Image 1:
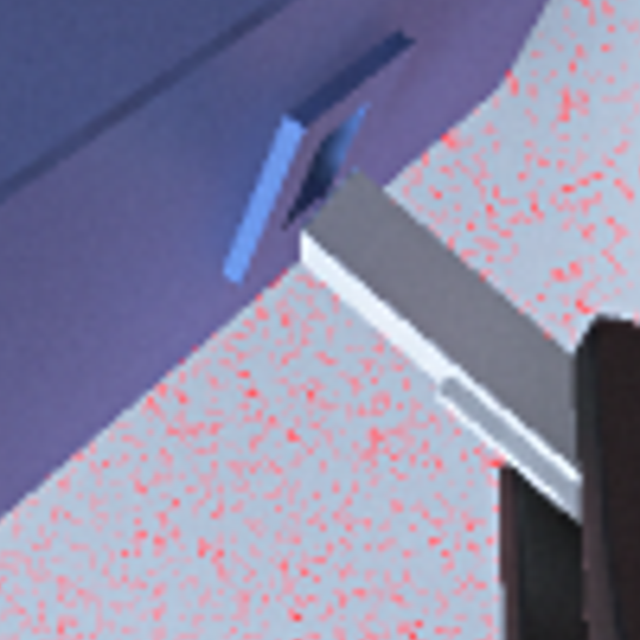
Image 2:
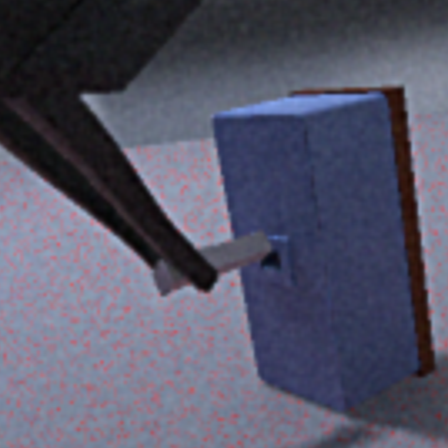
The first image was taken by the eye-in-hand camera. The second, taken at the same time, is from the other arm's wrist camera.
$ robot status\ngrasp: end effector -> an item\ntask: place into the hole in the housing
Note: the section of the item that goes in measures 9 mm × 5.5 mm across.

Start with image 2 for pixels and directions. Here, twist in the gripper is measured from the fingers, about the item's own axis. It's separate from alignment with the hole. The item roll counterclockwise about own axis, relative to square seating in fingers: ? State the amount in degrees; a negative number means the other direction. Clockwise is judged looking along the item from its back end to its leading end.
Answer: 31

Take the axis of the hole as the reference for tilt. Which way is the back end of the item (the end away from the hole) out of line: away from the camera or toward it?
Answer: Away from the camera

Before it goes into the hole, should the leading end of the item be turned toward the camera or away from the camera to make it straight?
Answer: away

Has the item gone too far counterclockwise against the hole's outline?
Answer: Yes

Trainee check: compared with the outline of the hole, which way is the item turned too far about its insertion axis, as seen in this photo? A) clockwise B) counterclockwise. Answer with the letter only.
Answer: B

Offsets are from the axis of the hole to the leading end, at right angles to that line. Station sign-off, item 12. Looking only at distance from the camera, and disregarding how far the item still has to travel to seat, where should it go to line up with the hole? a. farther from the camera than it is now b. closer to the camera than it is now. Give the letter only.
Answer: a

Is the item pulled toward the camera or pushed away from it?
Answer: pulled
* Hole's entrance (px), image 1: (325, 166)
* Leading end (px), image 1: (326, 214)
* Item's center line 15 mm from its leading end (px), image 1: (496, 364)
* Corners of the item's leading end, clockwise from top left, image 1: (355, 165), (352, 202), (299, 260), (297, 228)
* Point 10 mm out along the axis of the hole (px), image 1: (437, 256)
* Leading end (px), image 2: (261, 245)
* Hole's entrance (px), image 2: (270, 260)
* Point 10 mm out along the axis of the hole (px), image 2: (240, 271)
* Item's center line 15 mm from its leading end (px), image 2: (212, 261)
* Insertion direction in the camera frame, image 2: [0.72, -0.30, 0.63]
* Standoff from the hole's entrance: 3 mm
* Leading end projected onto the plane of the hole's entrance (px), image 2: (271, 242)
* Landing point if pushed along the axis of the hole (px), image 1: (288, 184)
